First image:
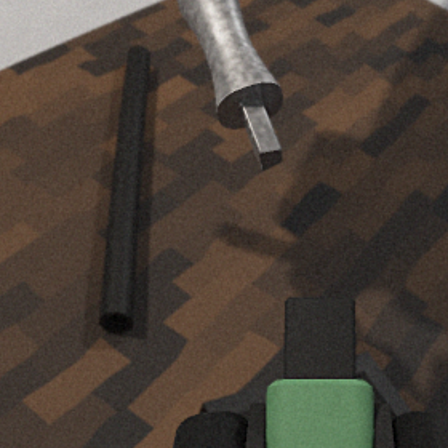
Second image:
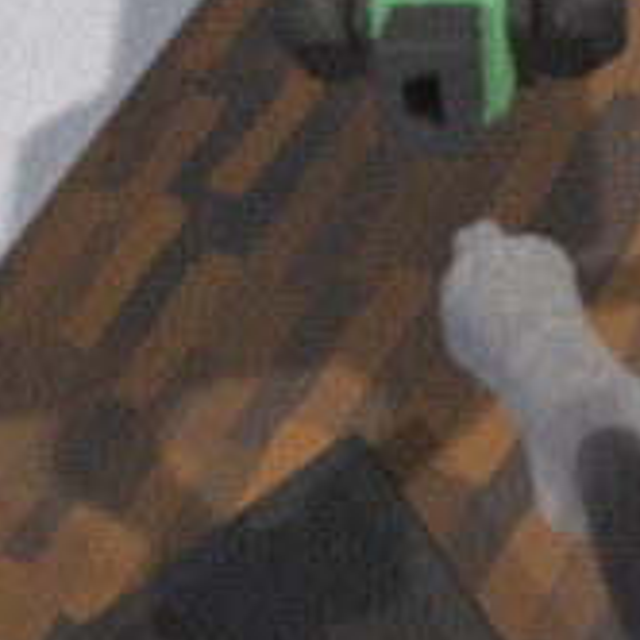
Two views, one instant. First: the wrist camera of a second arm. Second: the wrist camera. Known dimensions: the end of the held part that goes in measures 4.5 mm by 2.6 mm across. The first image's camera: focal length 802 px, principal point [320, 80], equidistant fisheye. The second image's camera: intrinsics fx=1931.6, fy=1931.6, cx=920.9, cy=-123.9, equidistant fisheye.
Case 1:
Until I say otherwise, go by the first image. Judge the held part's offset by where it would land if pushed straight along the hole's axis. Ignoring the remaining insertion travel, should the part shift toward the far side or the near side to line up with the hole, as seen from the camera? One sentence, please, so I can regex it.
It should shift toward the near side.
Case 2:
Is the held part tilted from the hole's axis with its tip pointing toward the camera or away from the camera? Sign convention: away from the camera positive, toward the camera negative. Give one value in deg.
0
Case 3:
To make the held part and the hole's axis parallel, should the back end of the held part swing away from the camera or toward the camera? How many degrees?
0°
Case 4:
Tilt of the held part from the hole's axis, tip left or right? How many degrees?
Right, 21°
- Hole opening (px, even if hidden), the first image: [320, 309]
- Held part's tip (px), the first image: [271, 159]
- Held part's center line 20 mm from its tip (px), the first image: [219, 25]
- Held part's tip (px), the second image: [476, 253]
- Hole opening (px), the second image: [423, 103]
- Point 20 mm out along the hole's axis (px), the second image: [379, 238]
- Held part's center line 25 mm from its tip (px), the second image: [610, 463]
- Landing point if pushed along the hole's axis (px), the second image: [503, 130]
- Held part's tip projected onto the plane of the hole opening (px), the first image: [266, 315]
